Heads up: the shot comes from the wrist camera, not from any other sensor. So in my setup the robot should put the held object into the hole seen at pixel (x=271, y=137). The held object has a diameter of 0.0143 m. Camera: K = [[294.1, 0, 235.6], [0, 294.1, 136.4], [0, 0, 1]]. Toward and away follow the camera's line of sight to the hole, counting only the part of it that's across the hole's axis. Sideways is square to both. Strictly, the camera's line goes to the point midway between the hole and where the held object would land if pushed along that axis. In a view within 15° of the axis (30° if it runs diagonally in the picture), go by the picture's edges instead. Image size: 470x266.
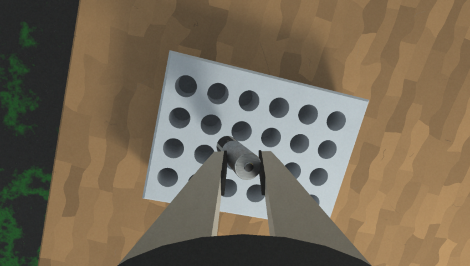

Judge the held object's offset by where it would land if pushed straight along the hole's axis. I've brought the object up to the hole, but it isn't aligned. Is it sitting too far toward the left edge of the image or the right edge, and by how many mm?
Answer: The left edge, 29.6 mm
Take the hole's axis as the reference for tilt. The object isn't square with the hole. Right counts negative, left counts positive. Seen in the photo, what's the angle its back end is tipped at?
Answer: -8°
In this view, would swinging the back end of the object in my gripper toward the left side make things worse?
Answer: No
